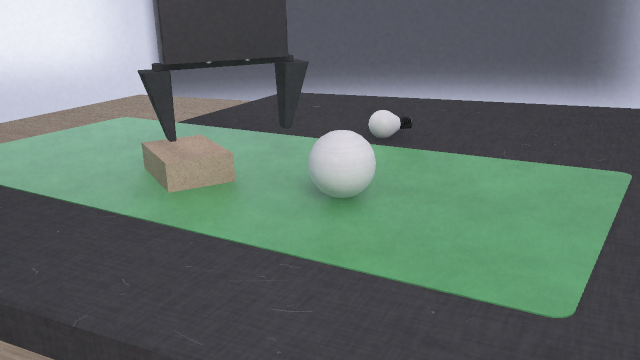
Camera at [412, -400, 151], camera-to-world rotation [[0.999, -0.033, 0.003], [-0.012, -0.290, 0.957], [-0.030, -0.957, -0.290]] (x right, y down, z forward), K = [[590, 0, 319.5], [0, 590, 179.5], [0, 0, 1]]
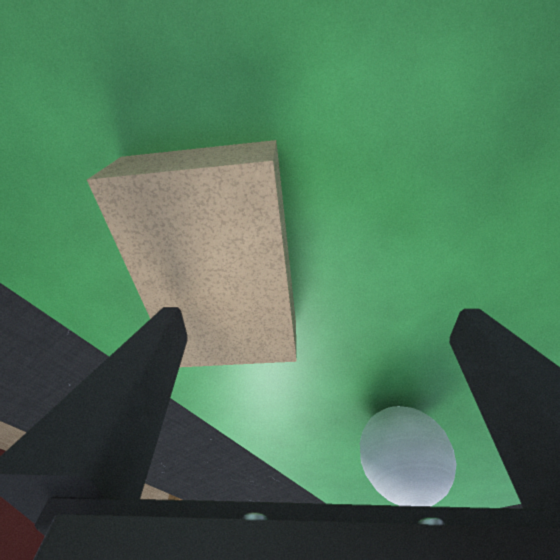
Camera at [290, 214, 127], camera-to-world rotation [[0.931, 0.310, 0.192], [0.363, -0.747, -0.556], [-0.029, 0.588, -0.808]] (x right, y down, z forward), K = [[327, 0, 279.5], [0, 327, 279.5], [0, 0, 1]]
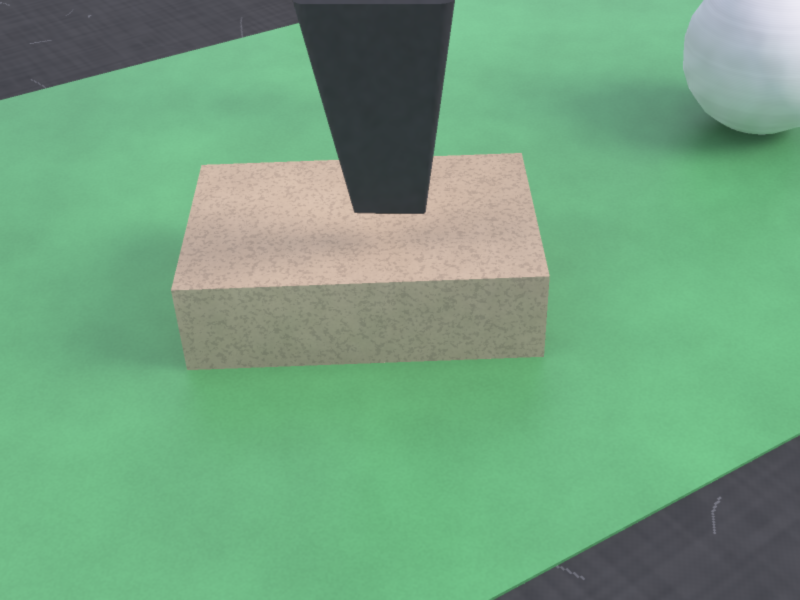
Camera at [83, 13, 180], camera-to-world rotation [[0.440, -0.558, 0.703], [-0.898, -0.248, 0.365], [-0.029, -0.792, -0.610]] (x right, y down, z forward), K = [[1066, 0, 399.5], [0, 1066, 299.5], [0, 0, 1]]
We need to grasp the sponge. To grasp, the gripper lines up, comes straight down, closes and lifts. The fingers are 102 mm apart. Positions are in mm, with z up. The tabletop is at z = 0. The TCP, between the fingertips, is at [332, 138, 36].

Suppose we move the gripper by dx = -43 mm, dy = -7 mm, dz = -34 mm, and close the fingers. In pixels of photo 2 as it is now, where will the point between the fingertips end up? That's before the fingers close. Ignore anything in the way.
[218, 254]

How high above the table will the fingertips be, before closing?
2 mm

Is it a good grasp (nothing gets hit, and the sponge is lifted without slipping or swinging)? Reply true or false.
true

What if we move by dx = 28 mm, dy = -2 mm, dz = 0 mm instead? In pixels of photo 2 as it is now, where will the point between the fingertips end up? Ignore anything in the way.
[377, 347]

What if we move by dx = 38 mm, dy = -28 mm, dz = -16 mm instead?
[362, 362]

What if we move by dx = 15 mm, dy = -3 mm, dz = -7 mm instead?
[346, 328]
